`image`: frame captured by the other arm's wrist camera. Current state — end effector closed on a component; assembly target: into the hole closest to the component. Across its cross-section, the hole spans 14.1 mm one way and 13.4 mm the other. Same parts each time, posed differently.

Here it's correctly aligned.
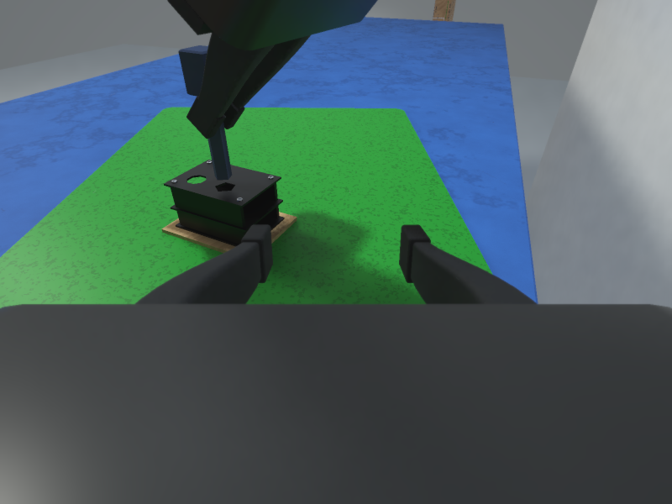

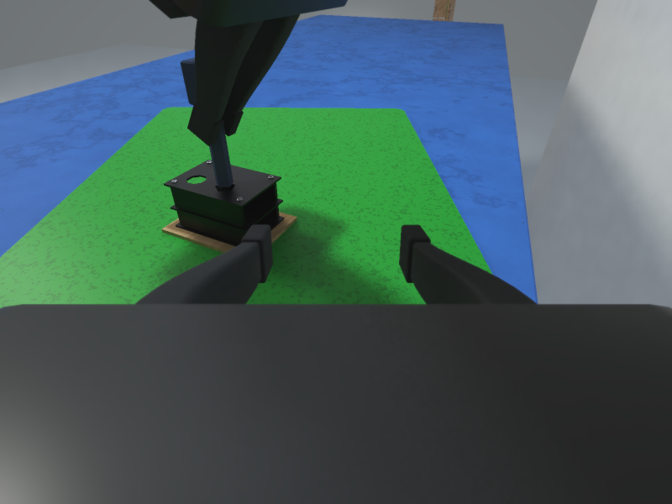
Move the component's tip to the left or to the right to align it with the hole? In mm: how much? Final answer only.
Left, 0.1 mm
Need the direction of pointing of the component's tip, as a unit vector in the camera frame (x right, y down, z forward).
[-0.01, 0.80, 0.60]

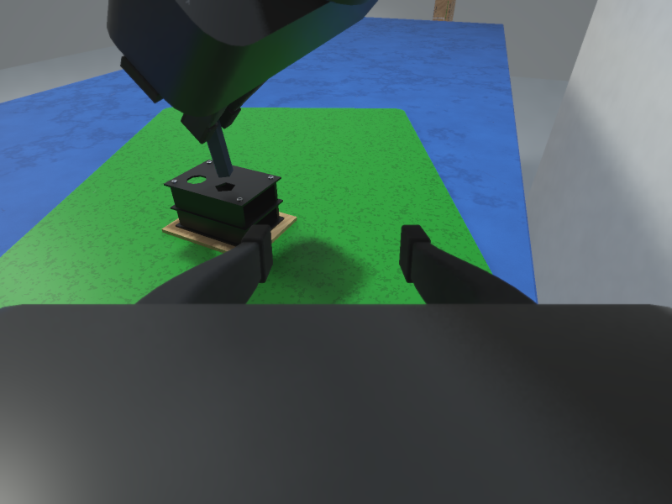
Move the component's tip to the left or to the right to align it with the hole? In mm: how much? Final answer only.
Left, 1.4 mm
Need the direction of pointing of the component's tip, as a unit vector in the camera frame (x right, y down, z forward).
[0.02, 0.65, 0.76]

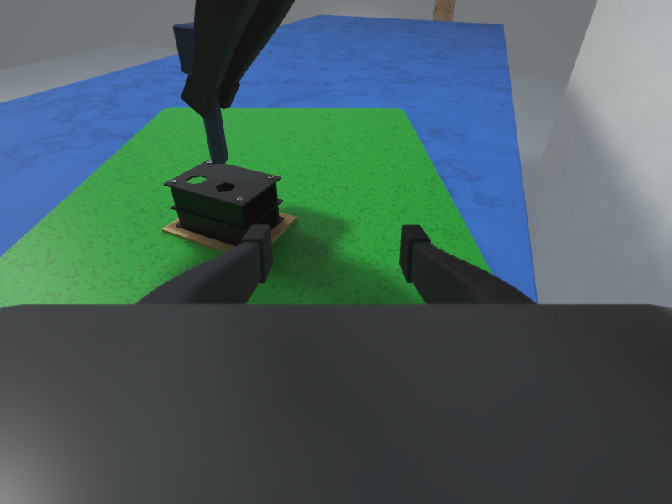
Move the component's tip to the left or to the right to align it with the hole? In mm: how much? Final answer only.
Right, 0.6 mm
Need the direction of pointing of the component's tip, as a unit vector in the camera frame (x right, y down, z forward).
[-0.02, 0.80, 0.60]

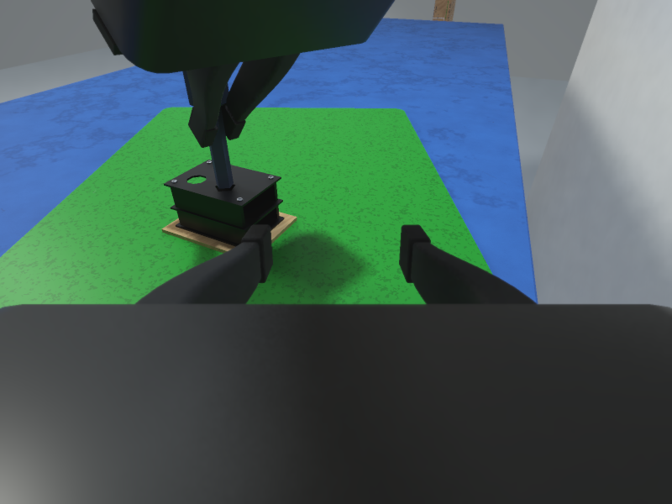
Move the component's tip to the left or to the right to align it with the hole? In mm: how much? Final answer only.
Left, 0.1 mm
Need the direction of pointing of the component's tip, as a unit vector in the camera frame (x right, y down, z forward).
[-0.01, 0.80, 0.60]

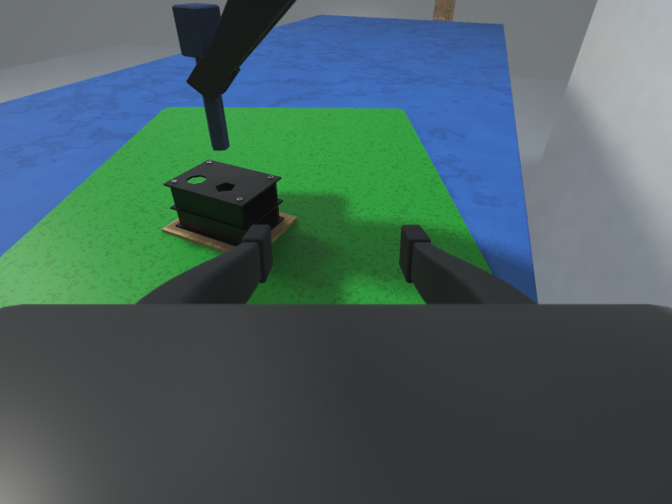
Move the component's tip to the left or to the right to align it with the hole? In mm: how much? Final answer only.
Left, 1.5 mm
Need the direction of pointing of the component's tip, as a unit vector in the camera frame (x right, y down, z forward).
[-0.01, 0.80, 0.60]

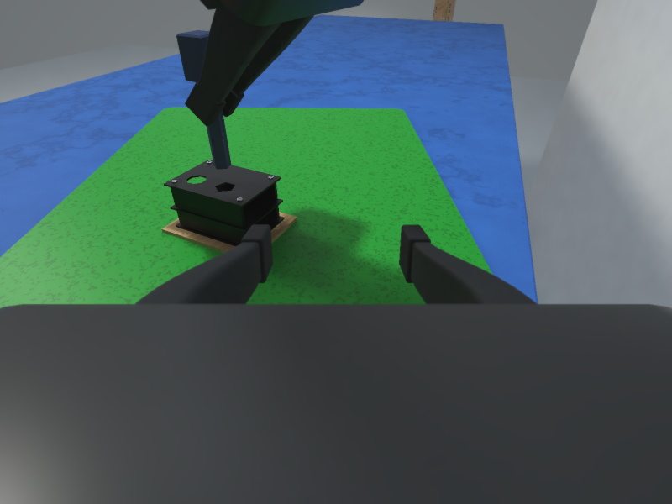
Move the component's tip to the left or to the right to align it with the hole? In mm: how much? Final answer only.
Left, 0.6 mm
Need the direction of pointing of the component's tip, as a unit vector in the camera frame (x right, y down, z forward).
[-0.01, 0.80, 0.60]

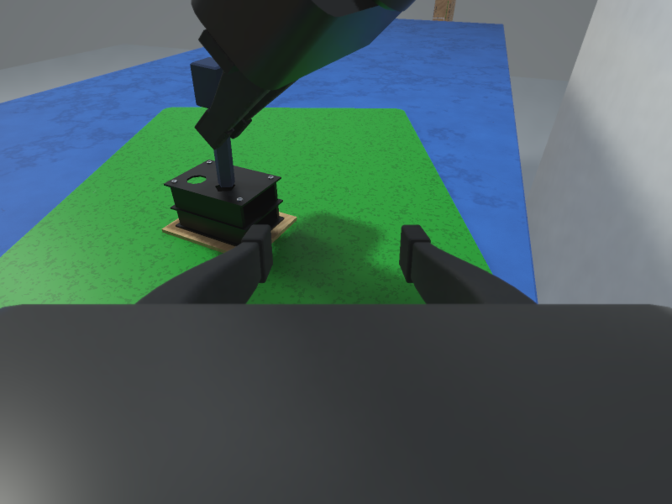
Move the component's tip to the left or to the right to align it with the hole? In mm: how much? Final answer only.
Left, 1.4 mm
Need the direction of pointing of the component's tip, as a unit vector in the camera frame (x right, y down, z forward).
[-0.08, 0.76, 0.64]
